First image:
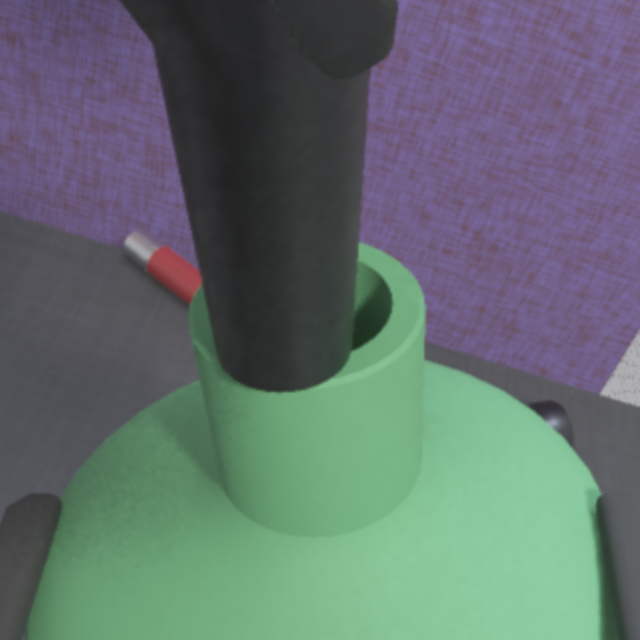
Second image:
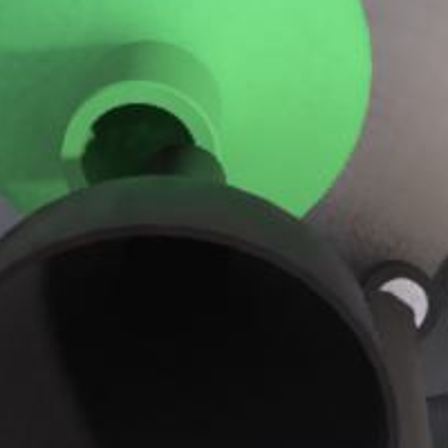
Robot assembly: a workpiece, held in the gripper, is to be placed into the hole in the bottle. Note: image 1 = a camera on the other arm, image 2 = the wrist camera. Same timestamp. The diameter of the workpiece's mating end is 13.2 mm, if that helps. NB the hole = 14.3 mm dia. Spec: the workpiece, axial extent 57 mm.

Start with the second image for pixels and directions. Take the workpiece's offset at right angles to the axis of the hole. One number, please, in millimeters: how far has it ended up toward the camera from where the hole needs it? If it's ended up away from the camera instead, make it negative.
-2 mm
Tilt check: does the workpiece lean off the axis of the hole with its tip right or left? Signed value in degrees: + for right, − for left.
0
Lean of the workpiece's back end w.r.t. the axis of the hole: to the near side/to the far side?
Near side
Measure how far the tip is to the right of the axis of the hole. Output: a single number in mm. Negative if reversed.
6
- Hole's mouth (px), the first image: [306, 303]
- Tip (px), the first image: [284, 345]
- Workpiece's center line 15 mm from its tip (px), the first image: [273, 179]
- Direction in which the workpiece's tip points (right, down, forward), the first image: [-0.03, 0.69, 0.72]
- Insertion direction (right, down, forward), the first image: [0.00, 0.70, 0.72]
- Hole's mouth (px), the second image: [139, 158]
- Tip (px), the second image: [183, 184]
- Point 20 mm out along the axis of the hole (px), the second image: [123, 225]
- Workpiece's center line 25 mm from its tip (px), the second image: [175, 269]
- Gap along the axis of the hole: 1 mm
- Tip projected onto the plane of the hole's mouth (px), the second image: [183, 182]
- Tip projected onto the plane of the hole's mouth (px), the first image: [285, 351]
